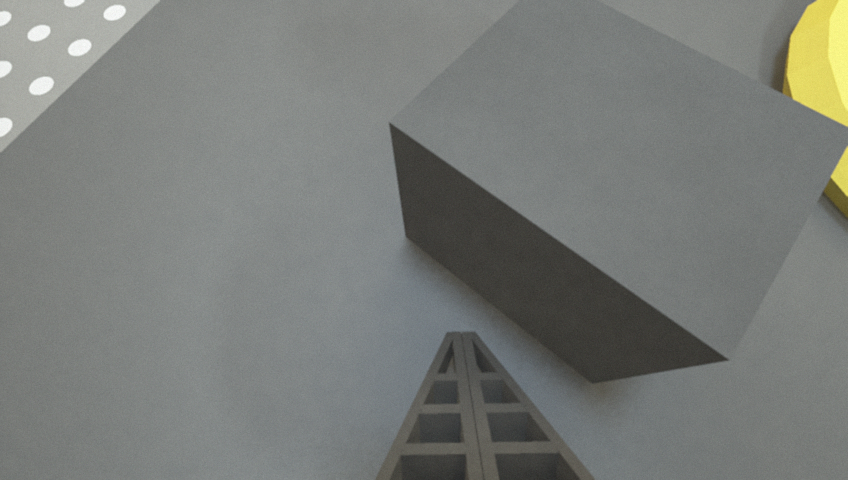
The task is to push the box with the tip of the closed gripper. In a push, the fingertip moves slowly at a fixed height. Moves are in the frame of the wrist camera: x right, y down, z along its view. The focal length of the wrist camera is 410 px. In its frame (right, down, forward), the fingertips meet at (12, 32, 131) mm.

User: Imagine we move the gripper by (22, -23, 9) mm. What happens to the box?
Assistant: It slides along with almost no turn.
